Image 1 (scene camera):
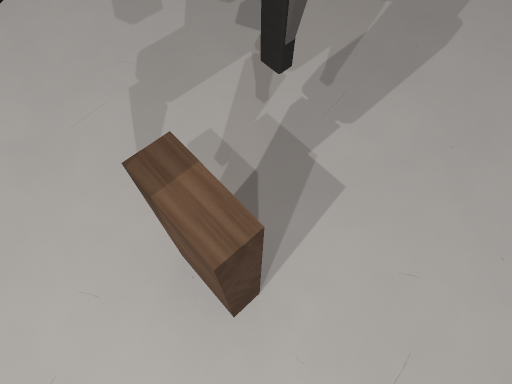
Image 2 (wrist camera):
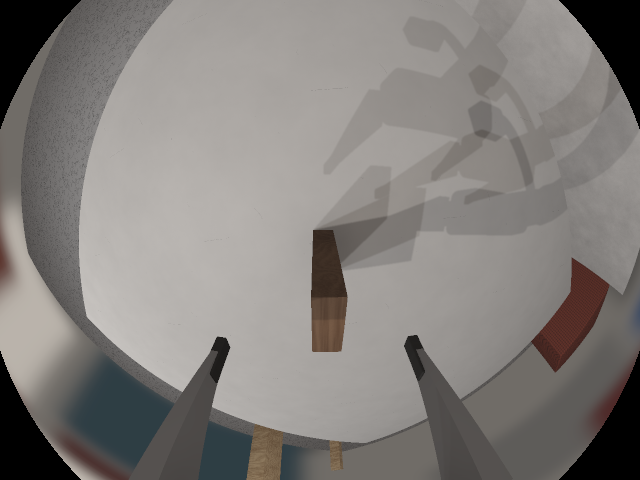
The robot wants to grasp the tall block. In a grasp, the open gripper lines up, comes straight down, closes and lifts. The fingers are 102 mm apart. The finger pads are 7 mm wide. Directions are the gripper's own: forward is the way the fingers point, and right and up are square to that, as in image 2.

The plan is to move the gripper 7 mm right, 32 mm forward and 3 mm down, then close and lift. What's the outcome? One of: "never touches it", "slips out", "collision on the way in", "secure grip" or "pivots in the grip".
secure grip

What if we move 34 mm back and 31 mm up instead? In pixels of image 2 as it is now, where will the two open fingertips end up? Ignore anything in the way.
(184, 354) and (450, 352)

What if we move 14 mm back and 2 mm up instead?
(220, 359) and (413, 357)
